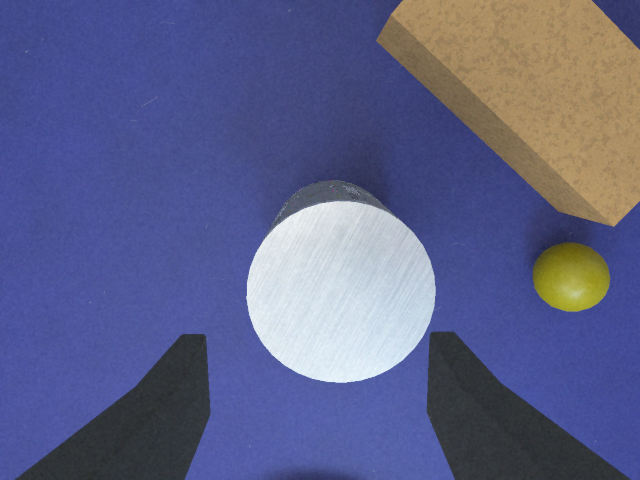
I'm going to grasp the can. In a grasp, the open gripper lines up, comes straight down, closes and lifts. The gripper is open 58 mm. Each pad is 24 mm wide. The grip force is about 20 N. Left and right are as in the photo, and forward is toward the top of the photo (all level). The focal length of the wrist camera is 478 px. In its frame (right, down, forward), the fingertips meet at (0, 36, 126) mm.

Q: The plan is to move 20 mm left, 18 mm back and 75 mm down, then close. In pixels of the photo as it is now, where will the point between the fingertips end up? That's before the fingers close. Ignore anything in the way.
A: (270, 331)

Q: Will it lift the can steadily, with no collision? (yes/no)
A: no
